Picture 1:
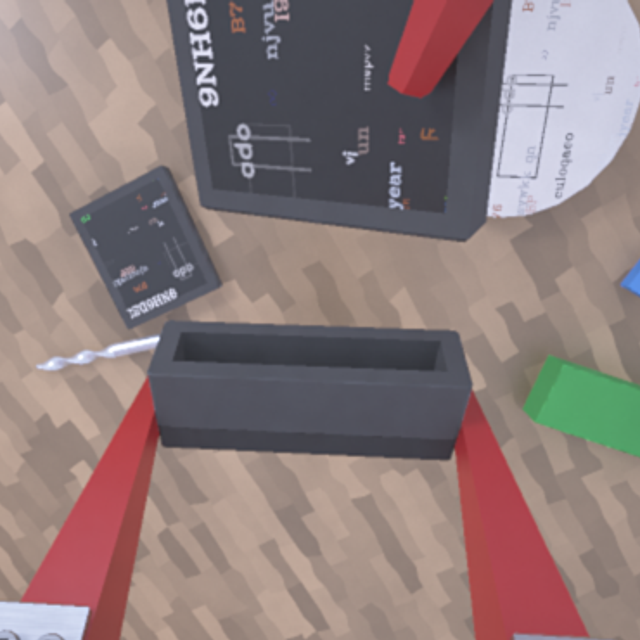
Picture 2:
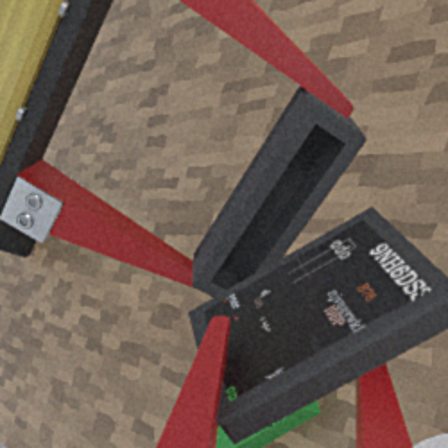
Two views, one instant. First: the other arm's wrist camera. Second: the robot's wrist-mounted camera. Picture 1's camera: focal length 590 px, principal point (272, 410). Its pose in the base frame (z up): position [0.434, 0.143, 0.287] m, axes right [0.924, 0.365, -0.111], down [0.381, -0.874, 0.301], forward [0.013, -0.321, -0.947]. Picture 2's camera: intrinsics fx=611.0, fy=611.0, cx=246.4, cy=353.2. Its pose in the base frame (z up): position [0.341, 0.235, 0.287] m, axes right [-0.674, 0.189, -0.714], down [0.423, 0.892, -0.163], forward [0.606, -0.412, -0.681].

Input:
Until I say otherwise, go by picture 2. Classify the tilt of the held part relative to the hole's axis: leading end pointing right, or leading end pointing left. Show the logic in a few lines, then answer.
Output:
Leading end at (283, 270)
50 mm back along its center line: (340, 367)
If it were straight, that would be at (307, 373)
The difference has a component of 33.8 px right
At about 4.54 px/mm, that's 33.8 / 4.54 = 7.4 mm
Its tail end leans asin(7.4 / 50) = 9° that way, so its leading end points left
Answer: Left

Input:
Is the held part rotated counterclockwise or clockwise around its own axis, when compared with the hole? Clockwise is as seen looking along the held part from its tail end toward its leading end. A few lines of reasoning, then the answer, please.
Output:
Across its leading end, its midline runs from (198, 319) to (372, 219)
Matched to the hole, that would run from (232, 347) to (341, 183)
So it's rolled about 30° clockwise
Answer: Clockwise

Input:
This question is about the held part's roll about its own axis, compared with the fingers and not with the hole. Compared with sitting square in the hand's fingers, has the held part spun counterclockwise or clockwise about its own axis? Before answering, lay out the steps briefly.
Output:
Across its leading end, its midline runs from (198, 319) to (372, 219)
Square in the fingers, that would run from (184, 279) to (377, 262)
So it's rolled about 28° counterclockwise
Answer: Counterclockwise

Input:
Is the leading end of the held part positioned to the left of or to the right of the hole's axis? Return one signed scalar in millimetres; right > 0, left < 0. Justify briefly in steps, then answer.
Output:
Leading end at (283, 270), hole at (274, 217)
Gap along the axis ≈ 31.7 mm
Pushed straight in, it lands at (273, 226)
Its miss has a component of 2.4 px left
Scale that way ≈ 3.05 px/mm
Offset = 2.4 / 3.05 = 0.8 mm
Answer: -0.8

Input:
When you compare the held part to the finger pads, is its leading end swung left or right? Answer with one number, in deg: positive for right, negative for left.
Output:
-17

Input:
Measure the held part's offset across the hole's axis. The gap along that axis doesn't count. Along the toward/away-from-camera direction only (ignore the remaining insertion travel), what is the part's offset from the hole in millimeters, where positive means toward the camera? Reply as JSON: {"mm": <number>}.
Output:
{"mm": -3.2}
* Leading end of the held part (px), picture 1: (328, 218)
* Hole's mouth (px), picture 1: (308, 350)
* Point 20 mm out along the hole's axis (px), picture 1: (311, 275)
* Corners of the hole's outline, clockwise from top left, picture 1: (181, 331), (440, 340), (447, 371), (172, 361)
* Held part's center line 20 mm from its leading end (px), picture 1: (324, 108)
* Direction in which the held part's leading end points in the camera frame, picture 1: [0.09, 0.81, 0.58]
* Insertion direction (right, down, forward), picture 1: [0.01, 0.73, 0.68]
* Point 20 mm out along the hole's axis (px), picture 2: (280, 242)
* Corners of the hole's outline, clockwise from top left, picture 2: (315, 123), (346, 143), (238, 296), (210, 281)
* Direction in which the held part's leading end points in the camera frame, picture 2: [-0.20, -0.54, 0.82]
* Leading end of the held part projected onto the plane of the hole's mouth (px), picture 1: (320, 346)

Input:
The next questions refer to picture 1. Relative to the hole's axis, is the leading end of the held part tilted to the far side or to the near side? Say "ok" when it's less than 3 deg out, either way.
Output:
Near side
